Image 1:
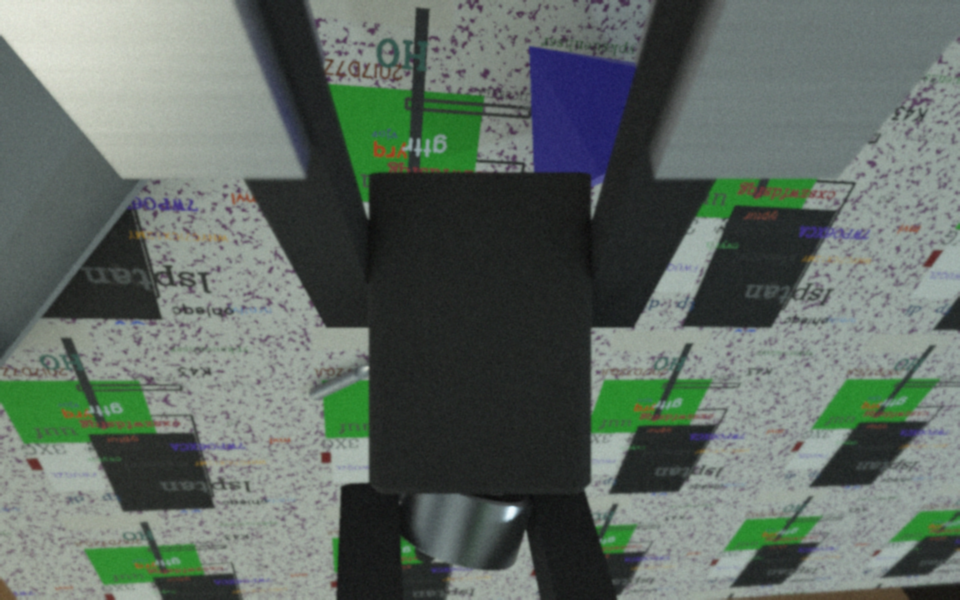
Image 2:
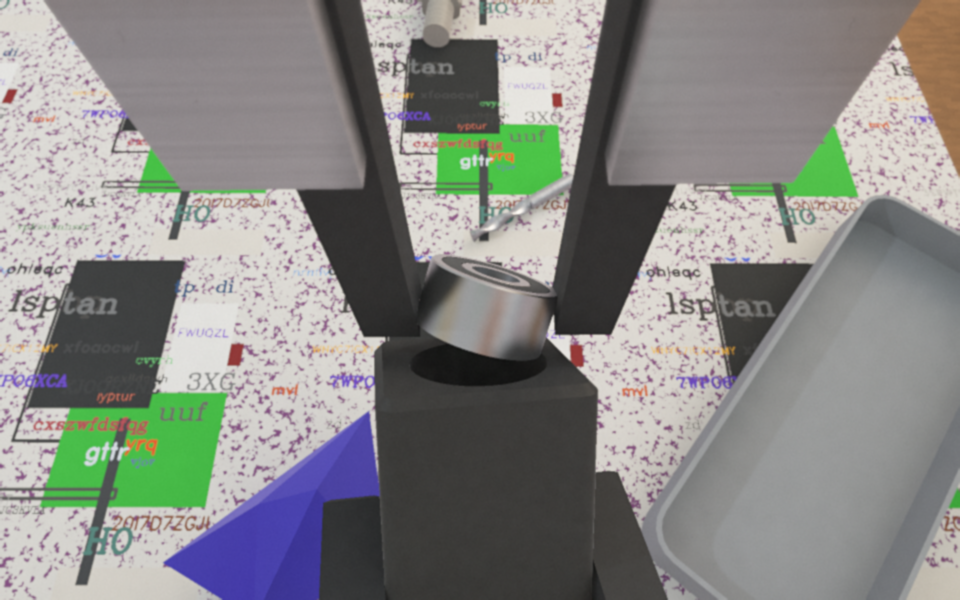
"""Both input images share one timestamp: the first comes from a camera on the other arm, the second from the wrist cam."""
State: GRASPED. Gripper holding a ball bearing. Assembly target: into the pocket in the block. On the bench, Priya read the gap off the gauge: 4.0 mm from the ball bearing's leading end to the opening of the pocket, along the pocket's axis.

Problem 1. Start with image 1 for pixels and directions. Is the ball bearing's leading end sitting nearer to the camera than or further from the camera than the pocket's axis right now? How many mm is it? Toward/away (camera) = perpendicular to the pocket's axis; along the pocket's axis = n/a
5.1 mm further
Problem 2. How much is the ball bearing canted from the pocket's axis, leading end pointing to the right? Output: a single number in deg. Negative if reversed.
17
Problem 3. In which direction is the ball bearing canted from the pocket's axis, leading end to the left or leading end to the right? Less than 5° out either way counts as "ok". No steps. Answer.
right
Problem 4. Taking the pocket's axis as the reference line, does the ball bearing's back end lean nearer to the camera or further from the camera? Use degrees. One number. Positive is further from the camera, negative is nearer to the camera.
-2
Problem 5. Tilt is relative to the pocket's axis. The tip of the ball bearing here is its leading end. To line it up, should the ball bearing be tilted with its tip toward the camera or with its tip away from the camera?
Tilt it 2° with its tip toward the camera.
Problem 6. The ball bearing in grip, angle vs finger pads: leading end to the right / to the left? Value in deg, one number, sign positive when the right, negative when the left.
17
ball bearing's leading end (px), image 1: [473, 480]
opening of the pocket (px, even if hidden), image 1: [477, 468]
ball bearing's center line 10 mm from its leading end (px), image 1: [458, 527]
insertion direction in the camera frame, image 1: [0.00, -1.00, 0.00]
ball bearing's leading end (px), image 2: [478, 333]
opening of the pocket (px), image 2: [478, 361]
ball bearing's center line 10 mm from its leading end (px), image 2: [492, 286]
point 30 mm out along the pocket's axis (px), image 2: [476, 203]
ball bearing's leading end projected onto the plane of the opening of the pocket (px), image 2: [478, 352]
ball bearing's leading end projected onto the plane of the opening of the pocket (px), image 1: [473, 461]
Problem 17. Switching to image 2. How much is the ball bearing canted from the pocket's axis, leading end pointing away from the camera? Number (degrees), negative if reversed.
-1
